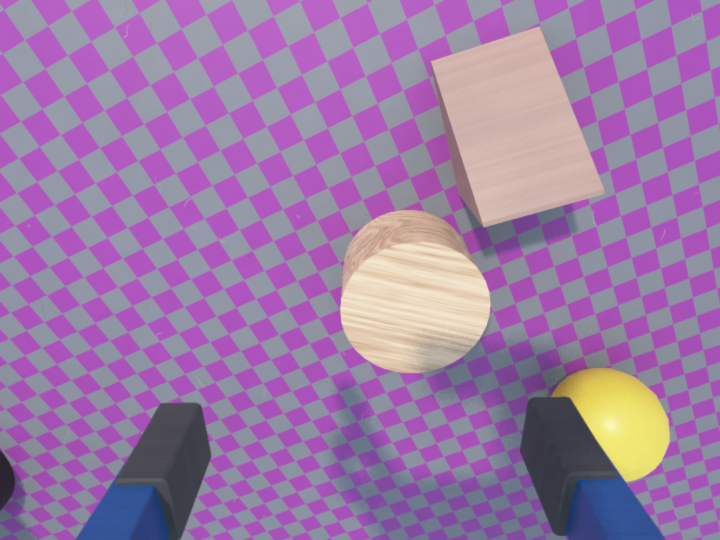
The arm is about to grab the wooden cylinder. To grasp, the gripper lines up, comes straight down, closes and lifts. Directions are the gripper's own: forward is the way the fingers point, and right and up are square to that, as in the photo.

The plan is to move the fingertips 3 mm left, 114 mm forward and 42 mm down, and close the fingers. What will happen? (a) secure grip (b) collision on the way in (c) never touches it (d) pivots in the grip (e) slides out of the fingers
b
